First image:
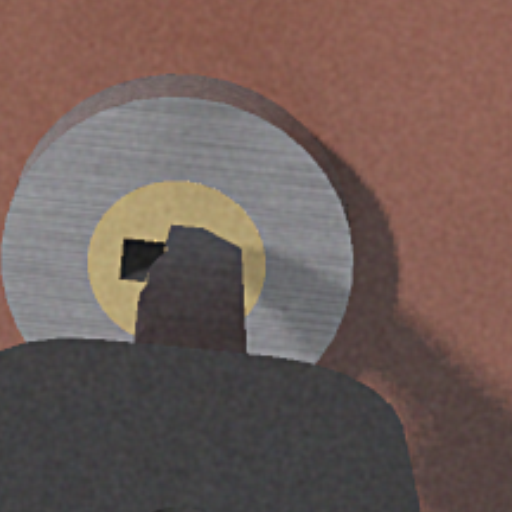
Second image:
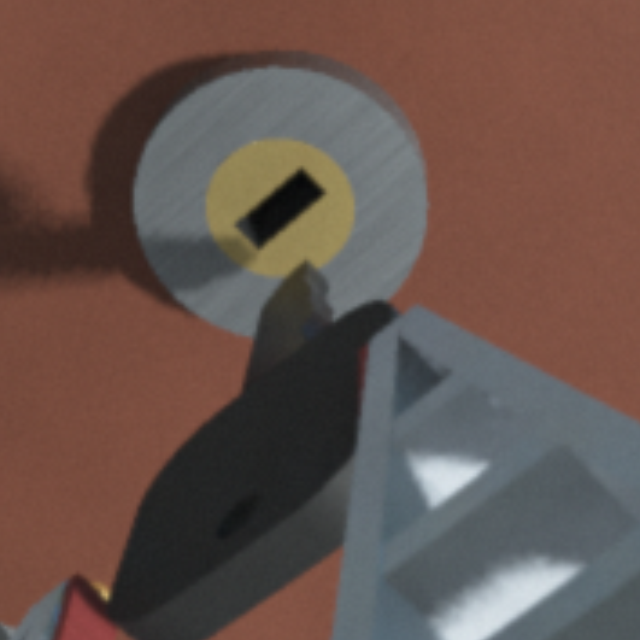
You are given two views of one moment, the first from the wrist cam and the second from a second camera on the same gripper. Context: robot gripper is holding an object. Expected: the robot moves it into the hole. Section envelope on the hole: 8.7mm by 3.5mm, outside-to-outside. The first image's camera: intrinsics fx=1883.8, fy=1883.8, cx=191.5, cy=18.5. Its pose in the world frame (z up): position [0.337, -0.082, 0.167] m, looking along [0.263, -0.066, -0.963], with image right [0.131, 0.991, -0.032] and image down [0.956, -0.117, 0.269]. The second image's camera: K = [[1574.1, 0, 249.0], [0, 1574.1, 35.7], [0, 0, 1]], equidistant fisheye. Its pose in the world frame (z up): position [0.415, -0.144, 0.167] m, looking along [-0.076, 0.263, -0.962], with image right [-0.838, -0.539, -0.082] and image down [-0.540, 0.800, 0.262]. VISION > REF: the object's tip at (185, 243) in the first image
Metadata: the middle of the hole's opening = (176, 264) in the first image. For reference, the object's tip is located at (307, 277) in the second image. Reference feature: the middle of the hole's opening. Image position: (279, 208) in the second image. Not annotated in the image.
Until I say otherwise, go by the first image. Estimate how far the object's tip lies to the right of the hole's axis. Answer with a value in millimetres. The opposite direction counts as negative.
0
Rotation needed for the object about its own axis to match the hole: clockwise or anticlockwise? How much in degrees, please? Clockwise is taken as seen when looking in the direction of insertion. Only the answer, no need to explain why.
0°
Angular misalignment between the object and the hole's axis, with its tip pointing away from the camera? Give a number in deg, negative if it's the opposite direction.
-1
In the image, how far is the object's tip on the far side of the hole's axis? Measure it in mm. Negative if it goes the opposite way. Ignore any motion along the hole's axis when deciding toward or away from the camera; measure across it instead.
-5
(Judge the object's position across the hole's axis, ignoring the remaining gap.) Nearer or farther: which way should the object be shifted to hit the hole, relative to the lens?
Farther
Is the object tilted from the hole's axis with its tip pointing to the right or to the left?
Left
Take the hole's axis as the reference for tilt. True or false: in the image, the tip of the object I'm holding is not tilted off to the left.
False
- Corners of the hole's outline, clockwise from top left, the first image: (123, 237), (234, 249), (229, 291), (119, 279)
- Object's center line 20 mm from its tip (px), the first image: (182, 369)
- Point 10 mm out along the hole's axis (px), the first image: (171, 318)
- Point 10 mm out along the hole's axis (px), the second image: (272, 250)
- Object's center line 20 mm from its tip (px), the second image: (287, 382)
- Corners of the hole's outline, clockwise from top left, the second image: (233, 224), (301, 166), (327, 193), (259, 250)
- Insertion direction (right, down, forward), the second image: [0.08, -0.26, 0.96]
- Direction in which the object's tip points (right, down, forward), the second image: [0.11, -0.27, 0.96]
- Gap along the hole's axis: 7 mm
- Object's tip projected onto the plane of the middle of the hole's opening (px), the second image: (311, 246)
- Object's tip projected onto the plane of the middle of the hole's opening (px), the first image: (188, 208)
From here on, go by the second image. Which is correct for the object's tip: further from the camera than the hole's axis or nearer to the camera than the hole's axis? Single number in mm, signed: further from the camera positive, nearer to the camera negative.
3
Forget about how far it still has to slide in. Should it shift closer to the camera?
Yes
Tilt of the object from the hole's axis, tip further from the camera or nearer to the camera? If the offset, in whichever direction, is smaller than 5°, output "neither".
neither
